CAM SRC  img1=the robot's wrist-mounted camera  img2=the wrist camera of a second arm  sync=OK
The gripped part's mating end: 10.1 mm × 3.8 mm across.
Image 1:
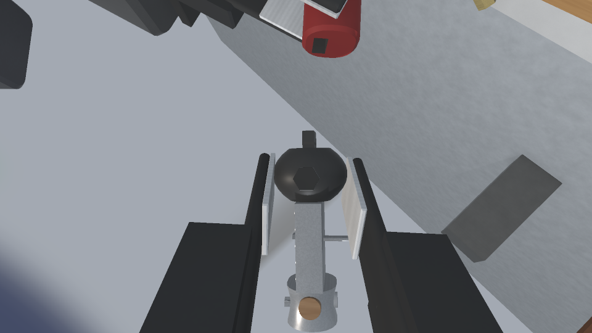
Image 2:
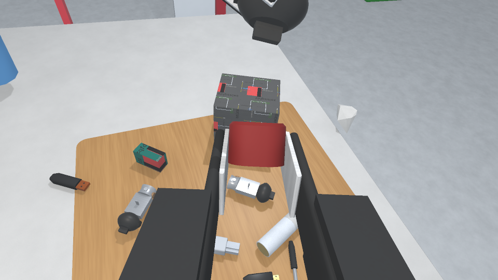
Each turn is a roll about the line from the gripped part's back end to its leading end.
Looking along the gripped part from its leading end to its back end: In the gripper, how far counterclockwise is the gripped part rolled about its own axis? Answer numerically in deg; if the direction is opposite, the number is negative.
-8
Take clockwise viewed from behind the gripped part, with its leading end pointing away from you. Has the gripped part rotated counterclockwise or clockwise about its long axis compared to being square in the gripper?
Counterclockwise
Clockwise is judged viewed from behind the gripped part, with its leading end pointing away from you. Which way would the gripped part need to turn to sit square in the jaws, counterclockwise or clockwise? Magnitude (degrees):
Clockwise, 8°
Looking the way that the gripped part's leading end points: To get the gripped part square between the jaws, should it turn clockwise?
Yes
